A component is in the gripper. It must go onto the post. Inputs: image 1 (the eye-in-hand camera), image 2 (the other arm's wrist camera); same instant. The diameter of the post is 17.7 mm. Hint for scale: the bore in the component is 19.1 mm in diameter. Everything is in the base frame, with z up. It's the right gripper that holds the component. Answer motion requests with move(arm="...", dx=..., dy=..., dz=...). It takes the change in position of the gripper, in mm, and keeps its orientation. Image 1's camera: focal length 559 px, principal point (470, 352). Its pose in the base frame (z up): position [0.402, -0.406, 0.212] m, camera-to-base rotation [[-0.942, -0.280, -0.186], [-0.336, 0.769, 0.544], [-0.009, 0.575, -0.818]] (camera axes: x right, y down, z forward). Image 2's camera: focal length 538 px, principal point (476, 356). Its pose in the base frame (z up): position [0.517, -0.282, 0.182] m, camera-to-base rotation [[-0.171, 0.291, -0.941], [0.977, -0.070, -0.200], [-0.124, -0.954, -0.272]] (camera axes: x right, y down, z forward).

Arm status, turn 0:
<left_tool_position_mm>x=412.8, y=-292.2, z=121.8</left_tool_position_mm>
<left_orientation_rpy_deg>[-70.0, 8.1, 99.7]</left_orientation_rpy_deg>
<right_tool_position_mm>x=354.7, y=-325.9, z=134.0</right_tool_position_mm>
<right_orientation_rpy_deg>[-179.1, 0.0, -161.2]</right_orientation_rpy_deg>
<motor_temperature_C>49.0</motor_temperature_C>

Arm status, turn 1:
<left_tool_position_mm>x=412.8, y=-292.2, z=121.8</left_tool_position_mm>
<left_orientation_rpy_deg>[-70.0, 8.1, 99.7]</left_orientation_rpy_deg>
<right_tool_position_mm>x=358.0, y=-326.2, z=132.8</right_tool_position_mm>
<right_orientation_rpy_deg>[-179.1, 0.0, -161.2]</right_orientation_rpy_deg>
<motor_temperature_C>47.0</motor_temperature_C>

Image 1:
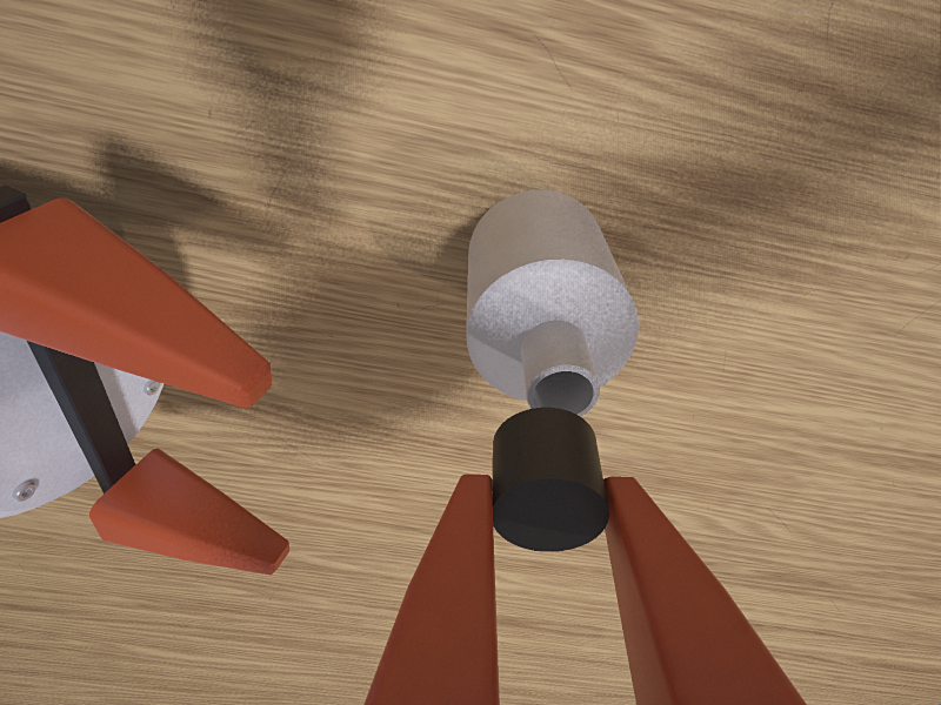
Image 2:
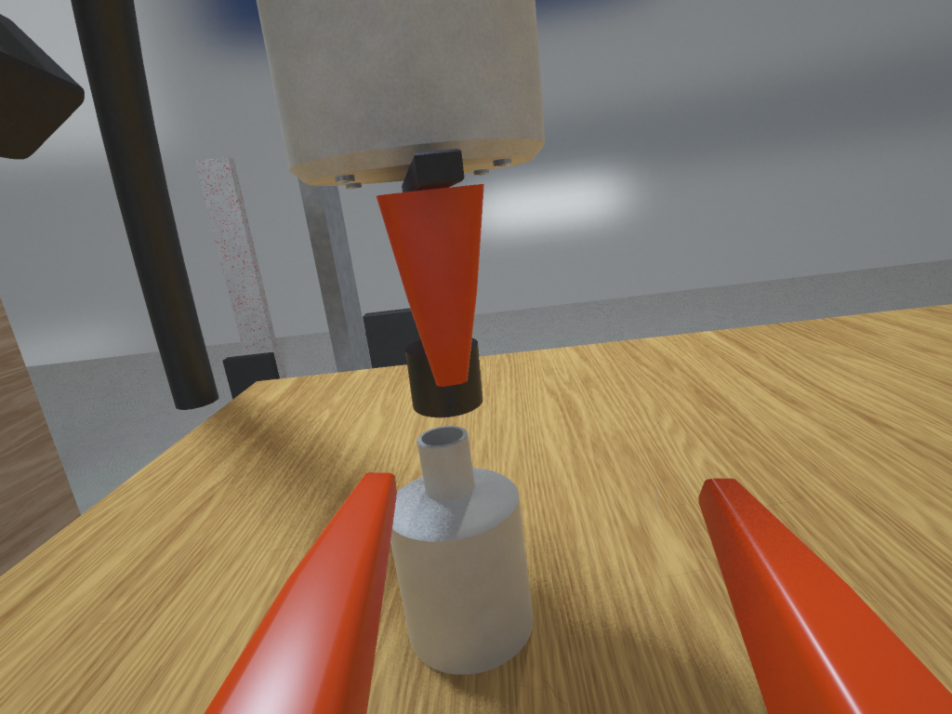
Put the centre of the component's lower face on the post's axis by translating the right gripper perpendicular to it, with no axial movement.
move(arm="right", dx=-4.3, dy=-4.9, dz=0.0)
